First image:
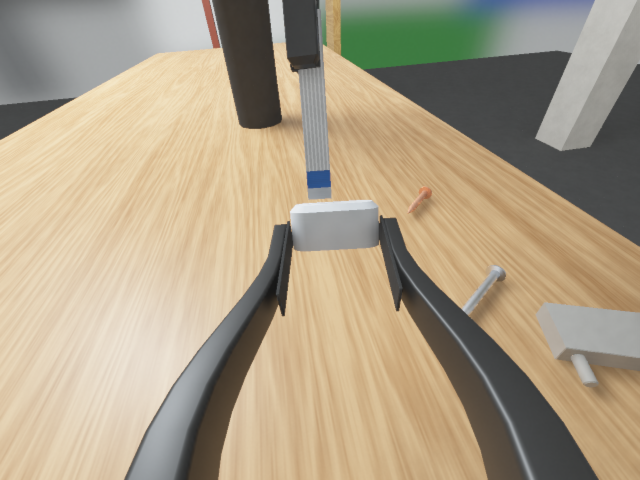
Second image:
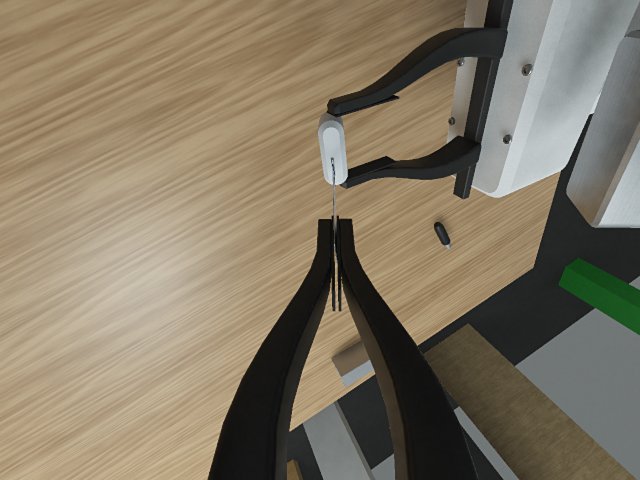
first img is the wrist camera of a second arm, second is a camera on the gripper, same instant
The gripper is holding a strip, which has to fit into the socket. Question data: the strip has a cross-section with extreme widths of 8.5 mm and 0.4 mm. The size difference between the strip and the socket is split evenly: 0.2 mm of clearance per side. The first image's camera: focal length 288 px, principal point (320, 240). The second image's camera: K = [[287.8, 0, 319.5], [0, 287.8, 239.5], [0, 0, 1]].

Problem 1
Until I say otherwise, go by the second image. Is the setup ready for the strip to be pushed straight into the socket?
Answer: Yes. It's lined up and straight, so push it straight in.
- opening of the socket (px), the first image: (320, 203)
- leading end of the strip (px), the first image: (320, 199)
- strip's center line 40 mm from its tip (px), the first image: (311, 77)
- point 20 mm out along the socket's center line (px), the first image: (316, 145)
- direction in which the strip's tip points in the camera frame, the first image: [0.07, 0.97, 0.24]
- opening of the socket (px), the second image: (333, 166)
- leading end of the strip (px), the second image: (333, 168)
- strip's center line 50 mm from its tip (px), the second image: (335, 236)
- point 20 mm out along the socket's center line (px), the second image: (333, 188)
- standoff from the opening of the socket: 0.0016 m
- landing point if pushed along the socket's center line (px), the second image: (333, 166)
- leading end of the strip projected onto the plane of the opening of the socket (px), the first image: (320, 203)
